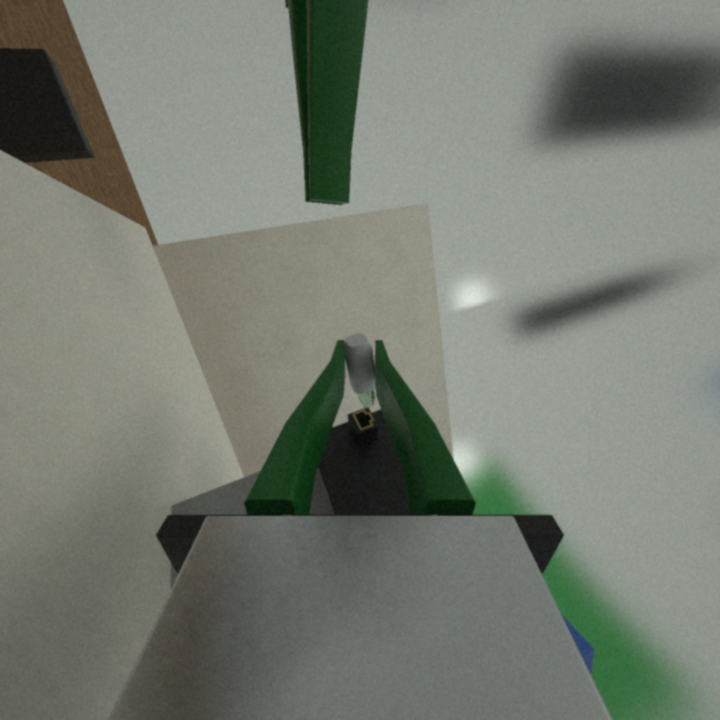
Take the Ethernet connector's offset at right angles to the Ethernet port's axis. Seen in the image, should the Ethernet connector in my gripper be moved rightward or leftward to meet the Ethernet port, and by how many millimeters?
Leftward, 2 mm

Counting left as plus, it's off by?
-2 mm

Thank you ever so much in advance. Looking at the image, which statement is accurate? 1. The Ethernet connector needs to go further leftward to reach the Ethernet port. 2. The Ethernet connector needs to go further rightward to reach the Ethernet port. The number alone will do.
1

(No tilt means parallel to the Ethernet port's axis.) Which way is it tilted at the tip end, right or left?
right

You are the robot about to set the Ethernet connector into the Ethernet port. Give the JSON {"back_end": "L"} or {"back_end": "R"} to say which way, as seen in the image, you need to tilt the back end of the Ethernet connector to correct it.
{"back_end": "R"}

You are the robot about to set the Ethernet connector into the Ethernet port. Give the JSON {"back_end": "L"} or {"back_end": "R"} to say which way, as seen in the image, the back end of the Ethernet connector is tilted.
{"back_end": "L"}

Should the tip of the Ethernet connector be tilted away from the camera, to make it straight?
Yes

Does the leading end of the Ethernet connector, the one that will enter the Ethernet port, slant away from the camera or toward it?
toward

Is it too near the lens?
No
